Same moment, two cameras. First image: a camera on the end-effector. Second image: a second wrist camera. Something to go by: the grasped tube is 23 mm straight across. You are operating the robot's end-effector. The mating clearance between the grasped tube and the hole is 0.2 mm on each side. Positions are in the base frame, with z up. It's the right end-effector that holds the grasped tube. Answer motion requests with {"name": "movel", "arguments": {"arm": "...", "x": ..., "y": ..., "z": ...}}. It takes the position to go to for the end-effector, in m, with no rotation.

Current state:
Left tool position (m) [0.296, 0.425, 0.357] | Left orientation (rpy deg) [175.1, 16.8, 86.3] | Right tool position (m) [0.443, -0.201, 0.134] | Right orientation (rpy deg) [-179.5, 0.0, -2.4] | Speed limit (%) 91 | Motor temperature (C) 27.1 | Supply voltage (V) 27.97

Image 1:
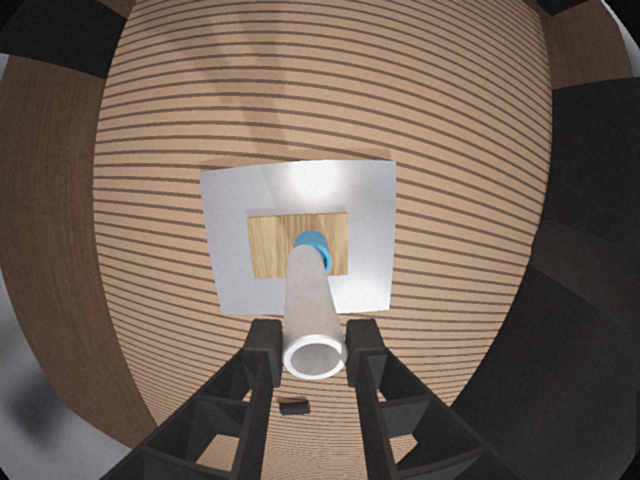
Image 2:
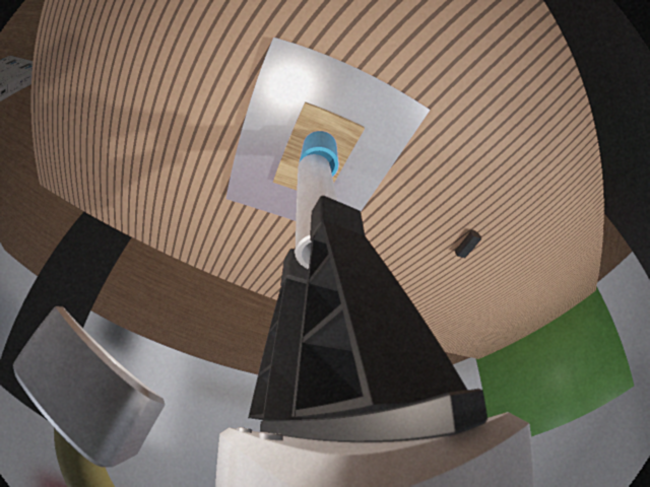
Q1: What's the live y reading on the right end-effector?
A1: -0.201
